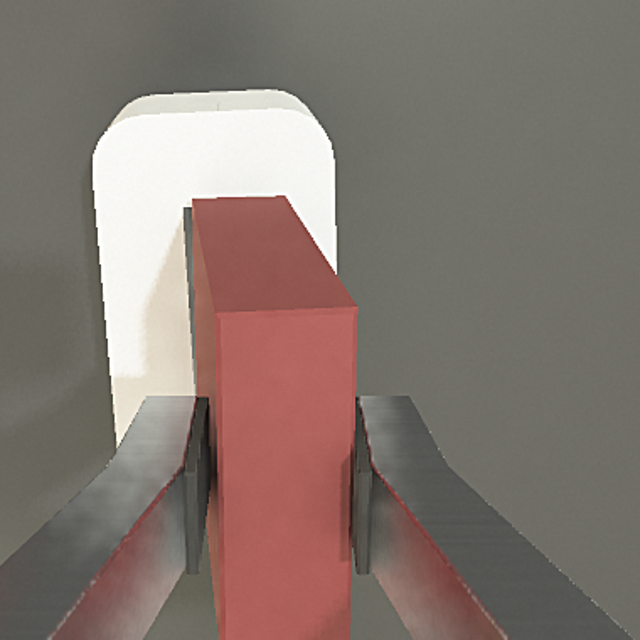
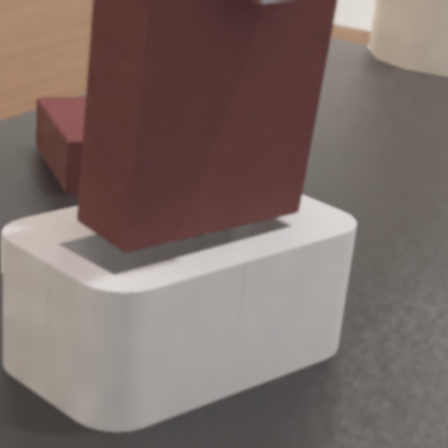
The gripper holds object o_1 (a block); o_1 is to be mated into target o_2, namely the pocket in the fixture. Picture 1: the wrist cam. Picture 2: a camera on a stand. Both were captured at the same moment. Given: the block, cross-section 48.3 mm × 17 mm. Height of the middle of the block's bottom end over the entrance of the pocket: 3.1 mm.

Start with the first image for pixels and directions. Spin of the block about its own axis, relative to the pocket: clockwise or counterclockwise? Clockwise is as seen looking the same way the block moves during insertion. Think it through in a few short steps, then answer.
Across its leading end, its midline runs from x=198, y=323 to x=281, y=319
Matched to the pocket, that would run from x=198, y=324 to x=281, y=318
So it's rolled about 2° clockwise
Answer: clockwise
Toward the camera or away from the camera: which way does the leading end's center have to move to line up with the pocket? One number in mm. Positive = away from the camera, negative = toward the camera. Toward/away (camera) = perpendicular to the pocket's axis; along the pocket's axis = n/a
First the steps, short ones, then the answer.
The first image: leading end at x=239, y=321, pocket at x=240, y=332
The second image: leading end at x=190, y=218, pocket at x=178, y=234
Let g be the gap along the axis, d the offset away from the first image's camera, and s the offset to the right in the first image
s ≈ 0.0 mm
In the first image it looks -2.0 mm out along the axis: 0.36 g + 0.93 d = -2.0
In the second image it looks 3.7 mm out along the axis: 0.93 g - 0.25 d - 0.26 s = 3.7
Solving: g = 3.1 mm, d = -3.3 mm
Answer: +3.3
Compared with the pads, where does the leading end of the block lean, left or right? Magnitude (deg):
left, 7 degrees
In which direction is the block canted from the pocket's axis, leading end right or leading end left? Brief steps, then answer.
Leading end at x=239, y=321
50 mm back along its center line: x=272, y=443
If it were straight, that would be at x=249, y=446
The difference has a component of 23.5 px right
At about 7.25 px/mm, that's 23.5 / 7.25 = 3.2 mm
Its tail end leans asin(3.2 / 50) = 4° that way, so its leading end points left
Answer: left
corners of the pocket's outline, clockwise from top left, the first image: x=182, y=207, x=285, y=201, x=294, y=447, x=198, y=454
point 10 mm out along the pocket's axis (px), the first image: x=242, y=351
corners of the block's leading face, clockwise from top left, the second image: x=80, y=223, x=248, y=188, x=294, y=213, x=125, y=253
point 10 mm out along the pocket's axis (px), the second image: x=181, y=190
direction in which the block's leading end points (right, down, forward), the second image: [-0.10, 0.83, 0.54]
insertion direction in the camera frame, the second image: [-0.06, 0.86, 0.50]
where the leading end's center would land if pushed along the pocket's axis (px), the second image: x=189, y=231
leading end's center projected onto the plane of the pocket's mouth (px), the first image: x=239, y=315
